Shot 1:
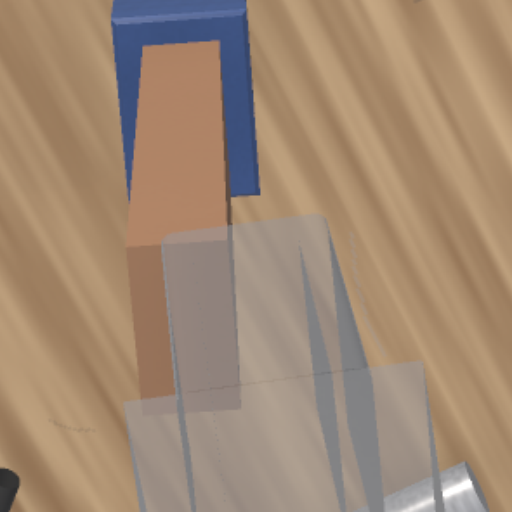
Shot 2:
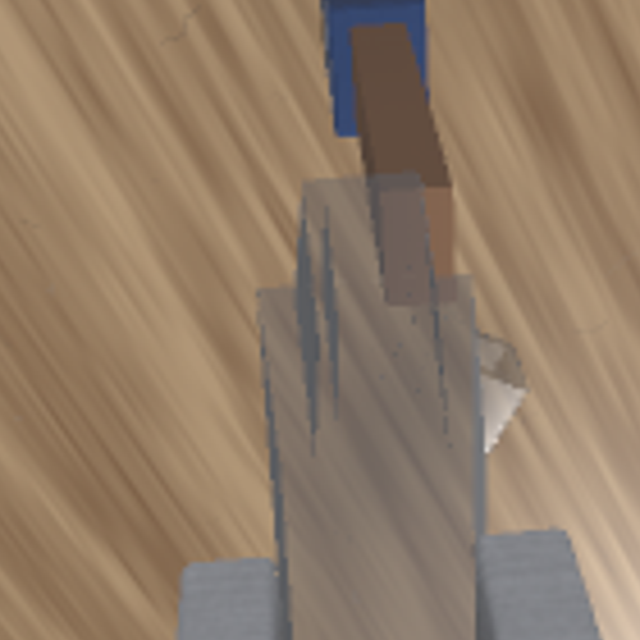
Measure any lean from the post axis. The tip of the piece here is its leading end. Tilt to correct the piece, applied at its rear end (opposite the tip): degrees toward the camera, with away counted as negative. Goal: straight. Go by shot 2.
-4°
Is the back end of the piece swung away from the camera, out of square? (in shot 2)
No
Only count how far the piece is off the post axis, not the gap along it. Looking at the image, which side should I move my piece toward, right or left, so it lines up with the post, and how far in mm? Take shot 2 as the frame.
Right, 6.3 mm
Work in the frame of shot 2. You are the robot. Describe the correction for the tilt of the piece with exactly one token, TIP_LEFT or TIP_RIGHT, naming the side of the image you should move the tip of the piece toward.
TIP_LEFT
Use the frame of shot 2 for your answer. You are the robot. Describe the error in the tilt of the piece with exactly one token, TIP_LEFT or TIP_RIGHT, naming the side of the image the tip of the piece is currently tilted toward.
TIP_RIGHT
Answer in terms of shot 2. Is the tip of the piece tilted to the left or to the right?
The tip is tilted to the right.
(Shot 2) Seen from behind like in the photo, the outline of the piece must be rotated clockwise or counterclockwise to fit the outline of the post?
clockwise
